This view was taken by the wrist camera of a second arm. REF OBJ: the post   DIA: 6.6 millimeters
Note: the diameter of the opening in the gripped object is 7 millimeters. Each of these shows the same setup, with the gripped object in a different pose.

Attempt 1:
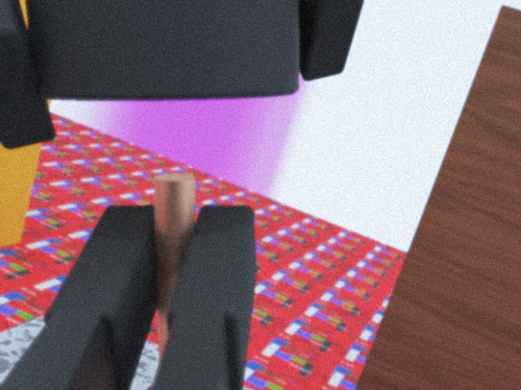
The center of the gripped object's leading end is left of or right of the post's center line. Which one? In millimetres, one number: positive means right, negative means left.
-0.1
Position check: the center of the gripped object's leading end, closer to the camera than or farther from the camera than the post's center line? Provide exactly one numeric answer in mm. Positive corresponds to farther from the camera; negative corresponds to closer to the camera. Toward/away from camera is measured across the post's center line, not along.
3.3
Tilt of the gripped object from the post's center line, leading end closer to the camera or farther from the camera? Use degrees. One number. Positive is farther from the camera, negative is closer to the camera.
-2
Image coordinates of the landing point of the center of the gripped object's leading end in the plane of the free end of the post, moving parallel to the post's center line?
(173, 173)
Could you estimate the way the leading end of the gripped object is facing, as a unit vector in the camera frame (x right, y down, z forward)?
[0.01, 0.97, 0.24]

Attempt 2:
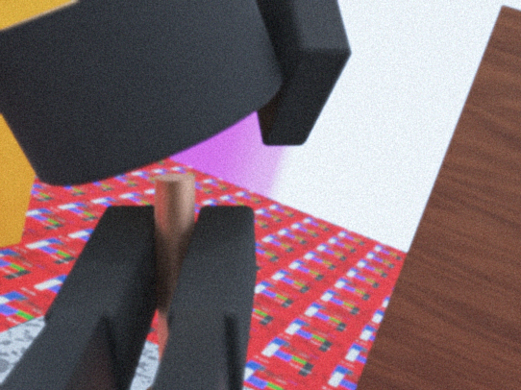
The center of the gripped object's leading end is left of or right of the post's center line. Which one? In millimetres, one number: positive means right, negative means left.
-1.6
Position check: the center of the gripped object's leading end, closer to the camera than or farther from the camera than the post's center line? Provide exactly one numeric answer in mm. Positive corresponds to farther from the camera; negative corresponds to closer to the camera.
0.4
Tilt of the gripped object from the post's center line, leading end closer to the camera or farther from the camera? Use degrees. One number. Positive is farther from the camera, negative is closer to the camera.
7
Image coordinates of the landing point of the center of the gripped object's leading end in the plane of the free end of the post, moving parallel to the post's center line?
(164, 176)
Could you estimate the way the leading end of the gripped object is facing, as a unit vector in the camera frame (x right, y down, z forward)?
[0.33, 0.84, 0.42]

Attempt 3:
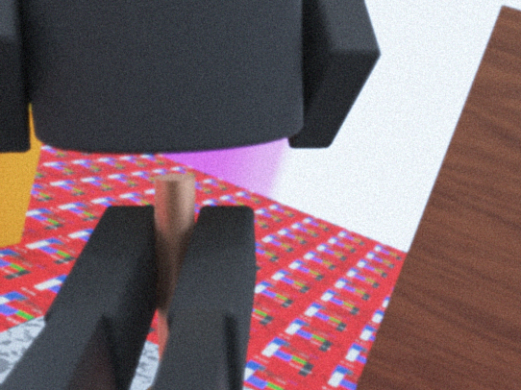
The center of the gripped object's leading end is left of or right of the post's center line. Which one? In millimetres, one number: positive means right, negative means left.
0.0
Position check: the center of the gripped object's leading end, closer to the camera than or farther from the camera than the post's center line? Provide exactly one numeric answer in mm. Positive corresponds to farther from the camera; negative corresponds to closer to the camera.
-0.1
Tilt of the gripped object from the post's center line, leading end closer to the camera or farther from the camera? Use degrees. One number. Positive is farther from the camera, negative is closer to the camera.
2
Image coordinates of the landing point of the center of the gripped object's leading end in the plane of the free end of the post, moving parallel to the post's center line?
(174, 177)
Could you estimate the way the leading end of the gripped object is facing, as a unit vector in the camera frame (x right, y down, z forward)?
[0.01, 0.95, 0.30]

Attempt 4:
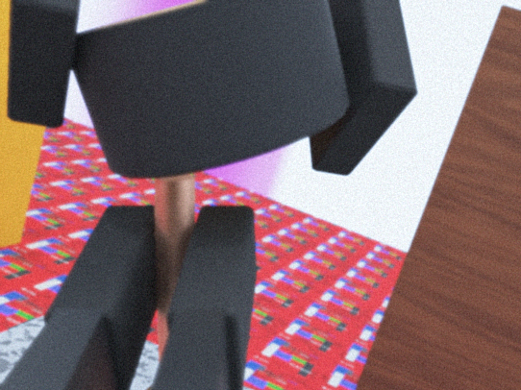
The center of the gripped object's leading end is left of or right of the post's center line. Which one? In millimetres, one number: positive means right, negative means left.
9.3
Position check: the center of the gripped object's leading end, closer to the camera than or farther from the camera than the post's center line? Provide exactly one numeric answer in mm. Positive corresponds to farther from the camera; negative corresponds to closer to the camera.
4.1
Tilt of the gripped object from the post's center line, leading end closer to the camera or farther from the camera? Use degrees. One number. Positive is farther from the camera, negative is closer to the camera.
5
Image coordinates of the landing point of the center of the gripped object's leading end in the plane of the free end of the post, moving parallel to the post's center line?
(230, 173)
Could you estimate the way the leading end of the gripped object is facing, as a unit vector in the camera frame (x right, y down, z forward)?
[0.24, 0.90, 0.37]
